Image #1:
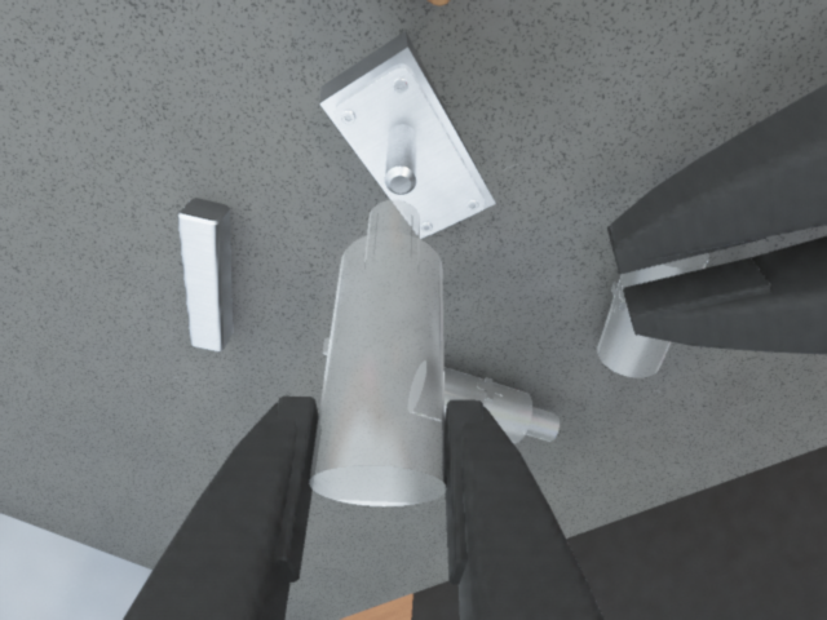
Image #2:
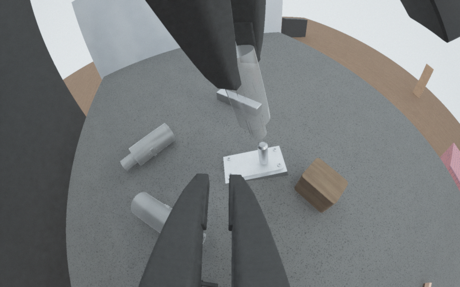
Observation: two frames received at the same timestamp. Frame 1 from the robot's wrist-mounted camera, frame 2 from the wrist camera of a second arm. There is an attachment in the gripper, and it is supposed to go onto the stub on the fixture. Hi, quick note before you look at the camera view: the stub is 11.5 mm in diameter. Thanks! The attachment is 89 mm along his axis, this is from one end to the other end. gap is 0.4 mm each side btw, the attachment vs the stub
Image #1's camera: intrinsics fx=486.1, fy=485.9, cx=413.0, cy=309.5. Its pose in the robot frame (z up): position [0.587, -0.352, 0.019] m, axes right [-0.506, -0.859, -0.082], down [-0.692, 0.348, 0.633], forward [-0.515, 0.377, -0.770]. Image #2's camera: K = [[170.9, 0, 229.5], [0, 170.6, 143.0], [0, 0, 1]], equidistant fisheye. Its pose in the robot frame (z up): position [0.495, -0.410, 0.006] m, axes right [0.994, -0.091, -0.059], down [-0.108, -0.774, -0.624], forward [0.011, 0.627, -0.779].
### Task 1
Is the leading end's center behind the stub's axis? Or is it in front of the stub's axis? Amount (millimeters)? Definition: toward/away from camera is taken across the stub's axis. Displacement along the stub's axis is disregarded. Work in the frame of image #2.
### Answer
3 mm behind

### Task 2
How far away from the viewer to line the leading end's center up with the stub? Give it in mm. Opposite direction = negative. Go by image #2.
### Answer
-3

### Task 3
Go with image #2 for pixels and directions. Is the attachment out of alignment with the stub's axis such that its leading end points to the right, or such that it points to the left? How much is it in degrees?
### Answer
6.0° right

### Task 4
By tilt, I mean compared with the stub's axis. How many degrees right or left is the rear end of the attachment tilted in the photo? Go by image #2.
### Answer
6.0° left.

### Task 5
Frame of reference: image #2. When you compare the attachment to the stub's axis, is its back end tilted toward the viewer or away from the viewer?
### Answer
away

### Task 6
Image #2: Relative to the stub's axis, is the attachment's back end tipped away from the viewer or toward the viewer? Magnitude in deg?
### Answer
3.7° away
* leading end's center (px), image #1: (394, 218)
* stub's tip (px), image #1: (400, 184)
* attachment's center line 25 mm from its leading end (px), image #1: (391, 274)
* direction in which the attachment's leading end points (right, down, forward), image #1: [0.02, -0.81, 0.59]
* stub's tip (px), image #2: (262, 144)
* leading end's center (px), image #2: (258, 134)
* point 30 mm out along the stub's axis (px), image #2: (260, 126)
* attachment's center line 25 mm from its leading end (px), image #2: (253, 116)
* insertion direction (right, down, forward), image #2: [0.21, 0.60, 0.77]
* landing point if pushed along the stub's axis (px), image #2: (259, 142)
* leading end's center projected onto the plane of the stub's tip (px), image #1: (396, 194)

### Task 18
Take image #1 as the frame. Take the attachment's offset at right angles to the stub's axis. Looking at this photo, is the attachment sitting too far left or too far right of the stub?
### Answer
It's sitting too far left.

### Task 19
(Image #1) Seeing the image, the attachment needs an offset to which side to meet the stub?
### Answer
The right

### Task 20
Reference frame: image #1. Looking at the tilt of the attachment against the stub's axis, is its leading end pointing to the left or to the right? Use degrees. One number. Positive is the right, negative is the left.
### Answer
0.5

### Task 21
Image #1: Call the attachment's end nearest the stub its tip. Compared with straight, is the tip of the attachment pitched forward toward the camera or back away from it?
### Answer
The tip is pitched forward toward the camera.

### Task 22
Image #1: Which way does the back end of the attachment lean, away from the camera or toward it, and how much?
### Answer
Away from the camera, 7.0 degrees.

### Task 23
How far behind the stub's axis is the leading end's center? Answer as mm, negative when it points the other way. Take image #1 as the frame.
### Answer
4

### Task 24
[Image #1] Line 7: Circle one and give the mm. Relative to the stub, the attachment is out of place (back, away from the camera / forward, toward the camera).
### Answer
Back, away from the camera, 4 mm
